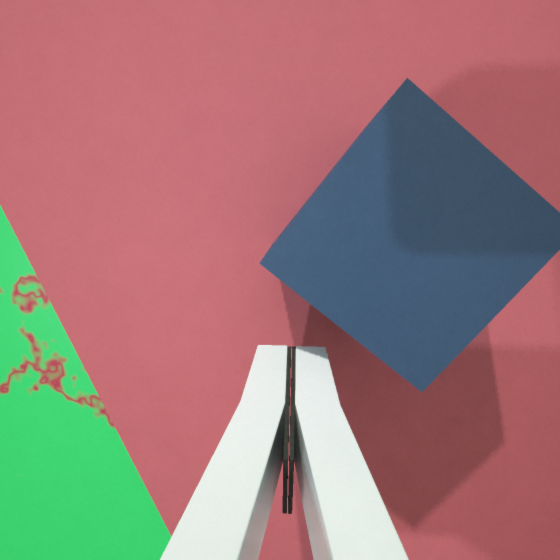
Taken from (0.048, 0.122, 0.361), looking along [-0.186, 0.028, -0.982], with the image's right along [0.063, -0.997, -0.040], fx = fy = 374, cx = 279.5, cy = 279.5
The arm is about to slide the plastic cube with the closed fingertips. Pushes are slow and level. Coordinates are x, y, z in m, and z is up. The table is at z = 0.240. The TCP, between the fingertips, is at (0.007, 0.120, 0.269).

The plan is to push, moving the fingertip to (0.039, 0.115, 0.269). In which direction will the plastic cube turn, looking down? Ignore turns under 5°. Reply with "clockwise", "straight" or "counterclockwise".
clockwise

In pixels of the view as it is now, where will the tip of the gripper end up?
(321, 249)

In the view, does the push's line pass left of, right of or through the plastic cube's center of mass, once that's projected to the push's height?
Left of it

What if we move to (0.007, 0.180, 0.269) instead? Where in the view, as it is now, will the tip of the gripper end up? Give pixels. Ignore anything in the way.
(65, 355)

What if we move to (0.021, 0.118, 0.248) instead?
(300, 301)
